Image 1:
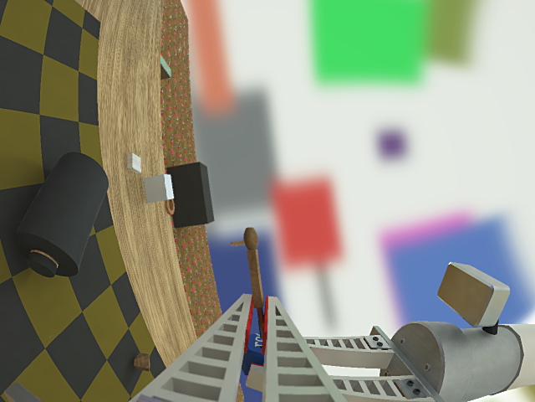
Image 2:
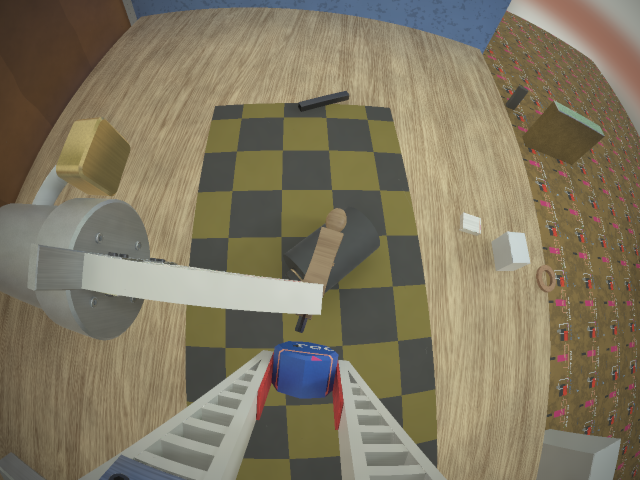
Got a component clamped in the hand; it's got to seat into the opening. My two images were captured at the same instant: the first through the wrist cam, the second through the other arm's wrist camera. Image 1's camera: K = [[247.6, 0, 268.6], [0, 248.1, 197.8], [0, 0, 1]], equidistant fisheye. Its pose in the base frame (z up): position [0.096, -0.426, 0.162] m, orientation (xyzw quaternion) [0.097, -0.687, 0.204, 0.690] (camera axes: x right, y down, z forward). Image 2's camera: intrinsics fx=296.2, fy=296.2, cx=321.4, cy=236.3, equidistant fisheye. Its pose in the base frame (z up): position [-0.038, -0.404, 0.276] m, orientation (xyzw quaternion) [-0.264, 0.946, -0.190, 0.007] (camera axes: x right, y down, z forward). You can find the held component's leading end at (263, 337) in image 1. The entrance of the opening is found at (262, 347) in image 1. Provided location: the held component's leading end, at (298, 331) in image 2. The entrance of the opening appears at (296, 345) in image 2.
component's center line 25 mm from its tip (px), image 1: (257, 291)
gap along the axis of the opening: 6 mm
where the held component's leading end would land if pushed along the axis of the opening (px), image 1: (262, 347)
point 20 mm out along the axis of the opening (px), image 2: (302, 298)
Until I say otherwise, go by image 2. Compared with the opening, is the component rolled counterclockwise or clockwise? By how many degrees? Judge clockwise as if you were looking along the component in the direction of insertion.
Unclear from this view: somewhere between 10 degrees clockwise and 22 degrees counterclockwise. A closer look or another angle would help.
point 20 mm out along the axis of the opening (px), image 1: (266, 314)
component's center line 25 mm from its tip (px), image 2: (317, 276)
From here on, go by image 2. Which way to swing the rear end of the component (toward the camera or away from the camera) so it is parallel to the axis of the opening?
toward
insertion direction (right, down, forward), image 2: [-0.13, 0.98, -0.13]
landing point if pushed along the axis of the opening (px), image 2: (296, 345)
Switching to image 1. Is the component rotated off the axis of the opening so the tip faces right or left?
right
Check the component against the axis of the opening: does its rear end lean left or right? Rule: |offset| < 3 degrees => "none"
left
